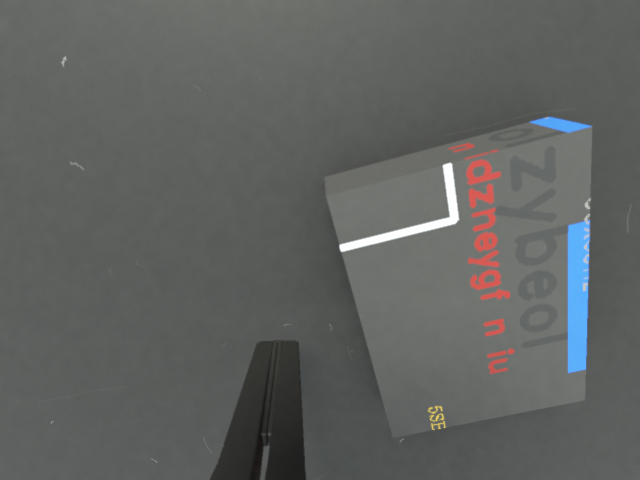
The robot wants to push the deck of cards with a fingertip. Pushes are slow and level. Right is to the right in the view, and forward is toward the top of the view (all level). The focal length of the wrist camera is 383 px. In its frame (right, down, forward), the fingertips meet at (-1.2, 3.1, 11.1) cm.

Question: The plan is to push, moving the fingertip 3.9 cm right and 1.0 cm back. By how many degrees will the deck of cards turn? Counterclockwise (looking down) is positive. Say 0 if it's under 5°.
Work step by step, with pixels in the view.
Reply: The push goes from (278, 345) to (408, 371).
In the view, it goes mostly right.
The center of mass is at (462, 295). Projected to the push's height, it's at (466, 301).
The push's line passes below the center of mass.
Pushing right, below the center of mass, turns it counterclockwise.
Answer: 18

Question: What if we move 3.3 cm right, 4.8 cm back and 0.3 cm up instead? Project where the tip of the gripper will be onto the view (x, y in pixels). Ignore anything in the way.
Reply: (381, 463)
